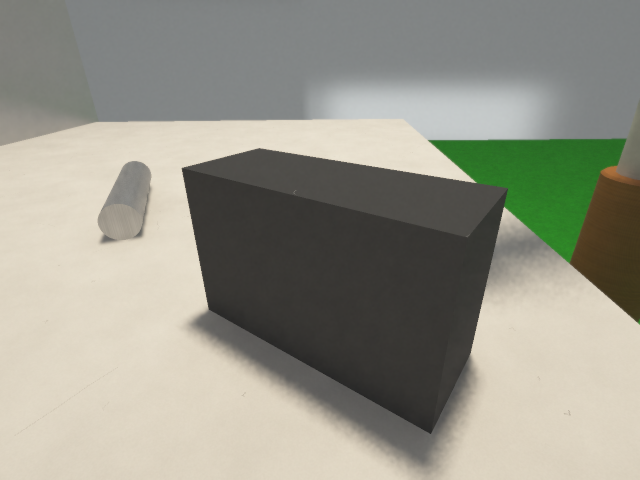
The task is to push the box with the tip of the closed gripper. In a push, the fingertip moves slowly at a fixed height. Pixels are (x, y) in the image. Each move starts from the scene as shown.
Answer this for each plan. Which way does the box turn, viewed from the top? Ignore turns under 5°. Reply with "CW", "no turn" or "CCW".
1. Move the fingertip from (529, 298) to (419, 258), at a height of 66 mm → no turn
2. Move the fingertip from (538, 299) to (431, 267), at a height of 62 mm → no turn
